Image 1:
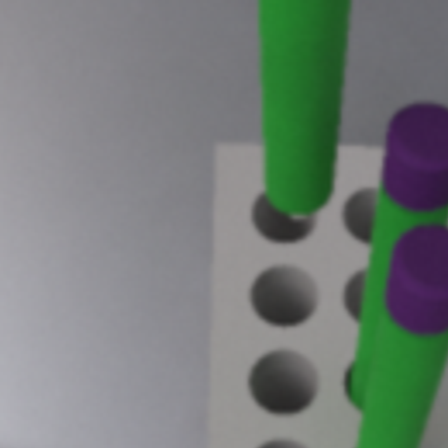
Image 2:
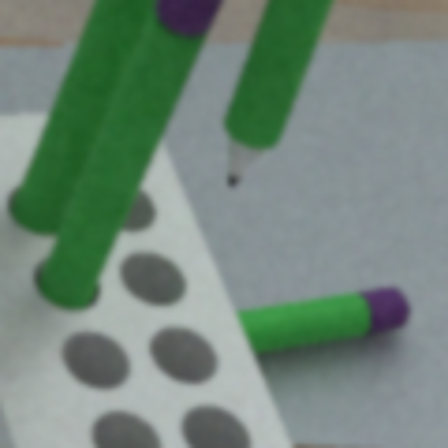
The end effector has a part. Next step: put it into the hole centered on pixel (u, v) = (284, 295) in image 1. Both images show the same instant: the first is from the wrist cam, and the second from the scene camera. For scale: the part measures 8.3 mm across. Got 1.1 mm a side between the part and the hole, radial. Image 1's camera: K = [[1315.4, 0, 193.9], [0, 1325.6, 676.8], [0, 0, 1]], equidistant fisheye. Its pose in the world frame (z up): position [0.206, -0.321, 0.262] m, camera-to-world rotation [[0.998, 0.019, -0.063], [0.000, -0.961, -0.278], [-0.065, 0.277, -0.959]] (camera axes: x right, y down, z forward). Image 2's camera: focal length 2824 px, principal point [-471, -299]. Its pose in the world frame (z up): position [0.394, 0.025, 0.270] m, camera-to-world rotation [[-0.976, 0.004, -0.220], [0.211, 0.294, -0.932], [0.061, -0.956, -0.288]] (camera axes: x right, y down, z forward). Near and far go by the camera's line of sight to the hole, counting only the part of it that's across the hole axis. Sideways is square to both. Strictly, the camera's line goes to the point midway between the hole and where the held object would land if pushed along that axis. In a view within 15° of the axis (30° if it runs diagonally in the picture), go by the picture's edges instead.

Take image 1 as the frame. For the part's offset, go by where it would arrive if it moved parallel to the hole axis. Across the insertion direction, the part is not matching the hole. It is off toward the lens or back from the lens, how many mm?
Toward the lens, 4.8 mm.
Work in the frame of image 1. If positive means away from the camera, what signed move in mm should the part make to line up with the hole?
+4.8 mm
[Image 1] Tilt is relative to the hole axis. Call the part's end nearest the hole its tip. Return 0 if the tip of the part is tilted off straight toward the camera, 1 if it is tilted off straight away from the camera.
1
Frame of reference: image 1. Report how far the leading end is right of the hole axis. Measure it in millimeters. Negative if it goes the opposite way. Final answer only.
1.7
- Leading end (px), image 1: [298, 218]
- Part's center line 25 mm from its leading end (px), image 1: [301, 132]
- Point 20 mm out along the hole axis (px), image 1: [285, 234]
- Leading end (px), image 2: [231, 185]
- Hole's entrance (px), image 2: [183, 355]
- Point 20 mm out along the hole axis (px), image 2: [224, 272]
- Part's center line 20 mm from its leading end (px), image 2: [269, 82]
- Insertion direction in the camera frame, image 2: [-0.14, 0.75, 0.65]
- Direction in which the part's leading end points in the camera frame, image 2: [-0.13, 0.81, 0.57]
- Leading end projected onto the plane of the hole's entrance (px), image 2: [163, 328]
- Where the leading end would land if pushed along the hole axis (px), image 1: [295, 325]
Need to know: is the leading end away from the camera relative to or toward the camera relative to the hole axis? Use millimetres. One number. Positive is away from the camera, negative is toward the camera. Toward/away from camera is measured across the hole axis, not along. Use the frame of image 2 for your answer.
2.8
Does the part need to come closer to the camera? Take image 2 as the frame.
Yes.
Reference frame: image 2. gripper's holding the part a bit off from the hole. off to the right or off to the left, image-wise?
to the left
